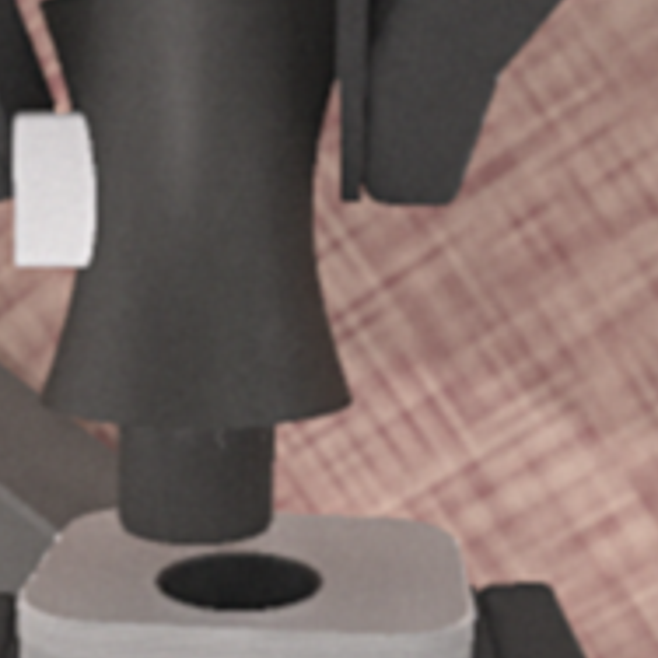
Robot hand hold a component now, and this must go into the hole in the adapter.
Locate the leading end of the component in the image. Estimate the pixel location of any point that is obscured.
(196, 524)
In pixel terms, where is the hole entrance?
(239, 580)
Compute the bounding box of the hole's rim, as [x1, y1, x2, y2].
[160, 552, 317, 610]
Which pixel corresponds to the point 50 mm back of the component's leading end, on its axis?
(200, 17)
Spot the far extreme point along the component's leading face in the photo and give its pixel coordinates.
(197, 504)
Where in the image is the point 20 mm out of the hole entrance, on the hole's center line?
(240, 388)
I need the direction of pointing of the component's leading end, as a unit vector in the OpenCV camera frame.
[-0.02, 0.96, 0.27]
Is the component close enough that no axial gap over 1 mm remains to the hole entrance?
no
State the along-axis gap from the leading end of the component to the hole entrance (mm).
5.9 mm
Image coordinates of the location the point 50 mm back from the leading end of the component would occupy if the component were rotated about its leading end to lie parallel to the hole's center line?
(196, 15)
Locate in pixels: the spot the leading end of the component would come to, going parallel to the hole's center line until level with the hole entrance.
(196, 579)
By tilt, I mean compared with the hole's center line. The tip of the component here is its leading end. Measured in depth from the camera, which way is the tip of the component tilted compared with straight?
Toward the camera
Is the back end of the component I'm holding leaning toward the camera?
No.
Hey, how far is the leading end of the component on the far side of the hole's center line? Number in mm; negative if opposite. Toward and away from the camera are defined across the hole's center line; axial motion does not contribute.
0.3
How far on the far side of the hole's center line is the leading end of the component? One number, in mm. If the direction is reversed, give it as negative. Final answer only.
0.3
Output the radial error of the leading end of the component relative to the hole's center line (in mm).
4.3 mm
